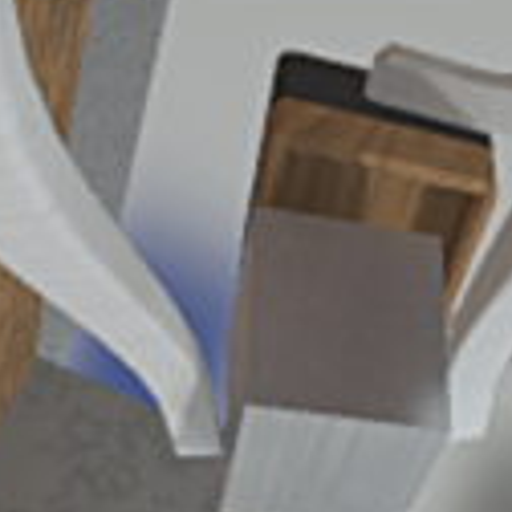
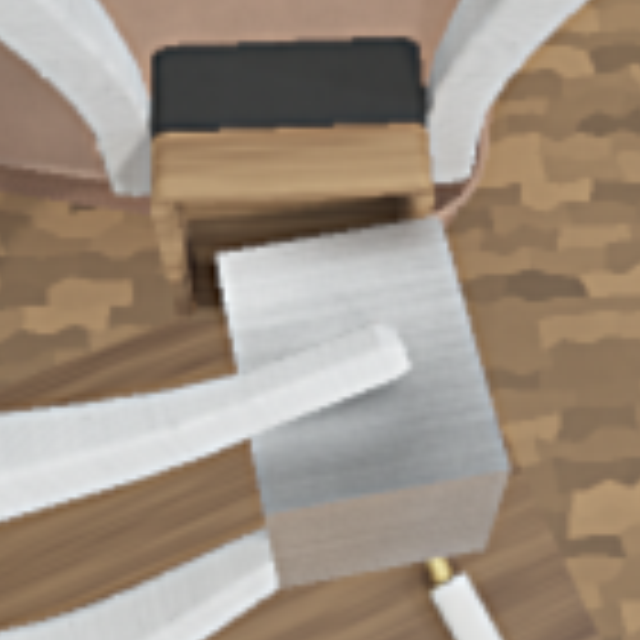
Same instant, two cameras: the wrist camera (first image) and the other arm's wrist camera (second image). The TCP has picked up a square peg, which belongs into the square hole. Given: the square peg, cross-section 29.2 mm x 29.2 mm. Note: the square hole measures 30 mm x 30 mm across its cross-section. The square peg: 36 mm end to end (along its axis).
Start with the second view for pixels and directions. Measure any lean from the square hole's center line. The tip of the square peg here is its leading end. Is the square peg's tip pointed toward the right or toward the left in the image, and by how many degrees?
Toward the left, 8°
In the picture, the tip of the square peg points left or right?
left
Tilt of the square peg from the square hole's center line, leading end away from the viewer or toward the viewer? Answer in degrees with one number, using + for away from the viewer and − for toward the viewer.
3
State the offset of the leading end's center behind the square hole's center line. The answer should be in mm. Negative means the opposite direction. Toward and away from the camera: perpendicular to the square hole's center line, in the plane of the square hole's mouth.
4.0
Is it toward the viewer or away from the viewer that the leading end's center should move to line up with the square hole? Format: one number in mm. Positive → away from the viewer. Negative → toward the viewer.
-4.0
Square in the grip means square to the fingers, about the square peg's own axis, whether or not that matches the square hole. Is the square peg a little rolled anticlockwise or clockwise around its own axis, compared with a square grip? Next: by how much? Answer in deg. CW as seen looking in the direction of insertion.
clockwise, 14°
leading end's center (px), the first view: (328, 288)
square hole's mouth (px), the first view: (359, 257)
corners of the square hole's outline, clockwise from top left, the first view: (286, 152), (478, 198), (420, 345), (252, 311)
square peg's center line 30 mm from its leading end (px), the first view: (328, 442)
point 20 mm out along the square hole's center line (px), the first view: (357, 342)
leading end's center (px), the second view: (330, 293)
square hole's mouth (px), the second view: (295, 261)
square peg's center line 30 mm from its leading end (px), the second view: (374, 490)
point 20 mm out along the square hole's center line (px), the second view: (301, 395)
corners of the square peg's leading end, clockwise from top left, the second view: (216, 254), (439, 215), (426, 326), (236, 360)
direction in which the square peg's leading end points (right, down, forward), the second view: [-0.19, -0.89, 0.42]
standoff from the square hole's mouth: 3.2 mm
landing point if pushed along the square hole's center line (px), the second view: (329, 273)
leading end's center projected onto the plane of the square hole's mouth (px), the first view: (329, 276)
